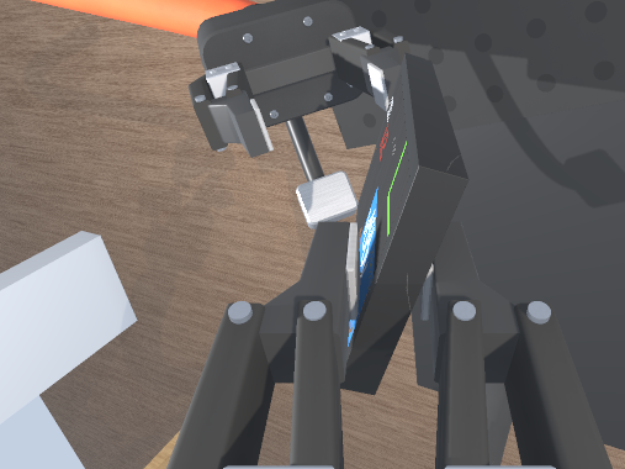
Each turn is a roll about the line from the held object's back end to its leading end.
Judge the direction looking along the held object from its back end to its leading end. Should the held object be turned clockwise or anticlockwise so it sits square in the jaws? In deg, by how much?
Anticlockwise, 17.0°

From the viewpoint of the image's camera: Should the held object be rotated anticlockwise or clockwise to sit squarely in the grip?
Anticlockwise

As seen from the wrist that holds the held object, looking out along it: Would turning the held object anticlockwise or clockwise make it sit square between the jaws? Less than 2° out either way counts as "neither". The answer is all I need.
Anticlockwise

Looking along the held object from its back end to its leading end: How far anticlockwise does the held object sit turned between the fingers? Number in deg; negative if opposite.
-17.0
